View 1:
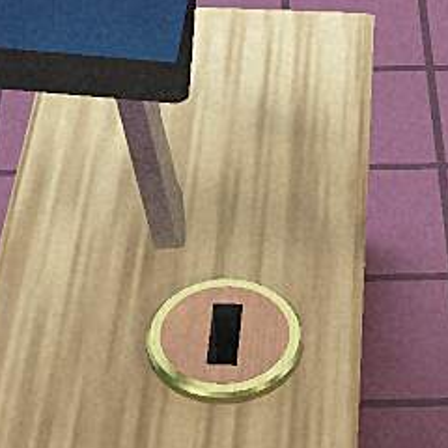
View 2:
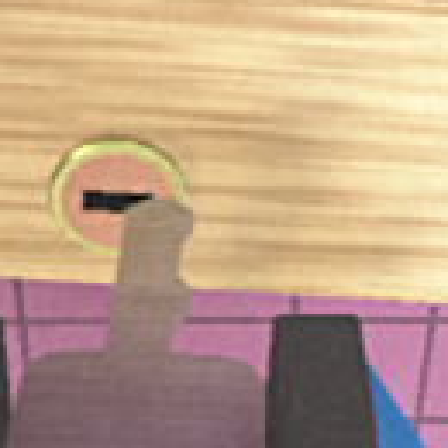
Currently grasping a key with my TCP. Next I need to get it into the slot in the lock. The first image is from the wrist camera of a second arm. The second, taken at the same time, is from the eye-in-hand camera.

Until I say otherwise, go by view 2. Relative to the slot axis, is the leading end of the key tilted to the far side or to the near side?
Far side
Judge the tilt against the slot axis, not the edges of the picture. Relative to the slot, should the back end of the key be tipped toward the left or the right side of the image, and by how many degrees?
Toward the right side, 2 degrees
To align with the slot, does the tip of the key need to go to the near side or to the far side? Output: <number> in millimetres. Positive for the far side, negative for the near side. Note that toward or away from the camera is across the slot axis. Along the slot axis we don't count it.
5.6
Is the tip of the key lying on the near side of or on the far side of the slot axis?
Near side
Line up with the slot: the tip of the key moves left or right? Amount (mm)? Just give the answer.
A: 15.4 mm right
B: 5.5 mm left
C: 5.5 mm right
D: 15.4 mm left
B
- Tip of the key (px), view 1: (173, 238)
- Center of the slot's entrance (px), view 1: (224, 334)
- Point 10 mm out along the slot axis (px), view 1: (221, 271)
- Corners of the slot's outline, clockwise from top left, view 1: (213, 303), (243, 304), (236, 365), (206, 364)
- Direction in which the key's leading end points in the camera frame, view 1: [0.09, 0.64, 0.76]
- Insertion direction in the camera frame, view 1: [-0.01, 0.67, 0.74]
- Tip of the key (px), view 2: (162, 208)
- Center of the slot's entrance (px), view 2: (117, 202)
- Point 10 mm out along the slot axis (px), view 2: (113, 249)
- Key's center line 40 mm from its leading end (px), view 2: (140, 414)
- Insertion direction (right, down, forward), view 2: [0.03, -0.66, 0.75]
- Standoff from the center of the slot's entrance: 9.0 mm
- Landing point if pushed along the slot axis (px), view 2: (163, 165)
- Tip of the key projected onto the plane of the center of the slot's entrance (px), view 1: (178, 295)
